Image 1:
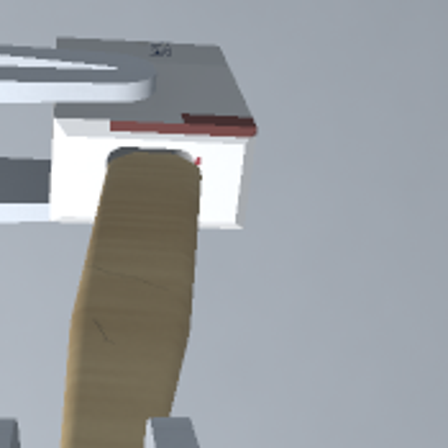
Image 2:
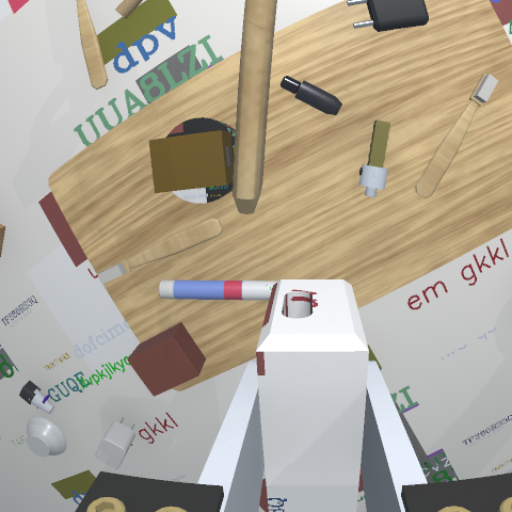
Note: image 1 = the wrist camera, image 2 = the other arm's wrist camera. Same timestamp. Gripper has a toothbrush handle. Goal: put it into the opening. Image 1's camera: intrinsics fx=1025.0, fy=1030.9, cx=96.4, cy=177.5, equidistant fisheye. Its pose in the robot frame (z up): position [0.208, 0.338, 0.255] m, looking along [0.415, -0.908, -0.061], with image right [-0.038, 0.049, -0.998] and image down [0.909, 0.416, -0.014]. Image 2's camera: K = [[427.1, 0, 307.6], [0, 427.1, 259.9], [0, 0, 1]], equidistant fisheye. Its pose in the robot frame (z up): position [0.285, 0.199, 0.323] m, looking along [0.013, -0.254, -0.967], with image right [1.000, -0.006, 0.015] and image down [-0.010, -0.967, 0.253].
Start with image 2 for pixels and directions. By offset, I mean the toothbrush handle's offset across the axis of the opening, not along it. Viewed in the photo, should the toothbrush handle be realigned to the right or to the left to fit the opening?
Right
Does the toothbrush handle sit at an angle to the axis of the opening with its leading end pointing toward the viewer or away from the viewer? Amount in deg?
Away, 9.0°
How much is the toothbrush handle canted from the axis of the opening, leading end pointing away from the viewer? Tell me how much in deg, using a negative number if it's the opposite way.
+9.0
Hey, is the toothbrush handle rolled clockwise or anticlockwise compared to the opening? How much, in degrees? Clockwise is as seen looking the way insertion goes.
Anticlockwise, 3.5°
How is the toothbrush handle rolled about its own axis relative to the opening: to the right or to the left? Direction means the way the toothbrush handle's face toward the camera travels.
Right
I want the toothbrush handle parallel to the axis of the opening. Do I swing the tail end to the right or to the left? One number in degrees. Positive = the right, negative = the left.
-4.9
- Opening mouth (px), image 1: [150, 164]
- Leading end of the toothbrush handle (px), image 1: [155, 161]
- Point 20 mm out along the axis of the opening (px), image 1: [159, 213]
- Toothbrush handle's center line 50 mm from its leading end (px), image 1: [124, 362]
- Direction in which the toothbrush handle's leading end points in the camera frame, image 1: [0.12, -0.49, 0.86]
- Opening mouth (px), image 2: [297, 303]
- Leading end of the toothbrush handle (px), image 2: [247, 207]
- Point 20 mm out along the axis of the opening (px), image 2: [296, 215]
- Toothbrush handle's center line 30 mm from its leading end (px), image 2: [256, 61]
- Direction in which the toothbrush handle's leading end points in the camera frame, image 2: [-0.09, 0.91, 0.41]
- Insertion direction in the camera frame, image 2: [0.01, 0.96, 0.27]
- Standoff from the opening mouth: 22.1 mm
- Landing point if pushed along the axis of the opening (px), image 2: [251, 306]
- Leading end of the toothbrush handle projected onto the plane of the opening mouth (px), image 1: [145, 112]
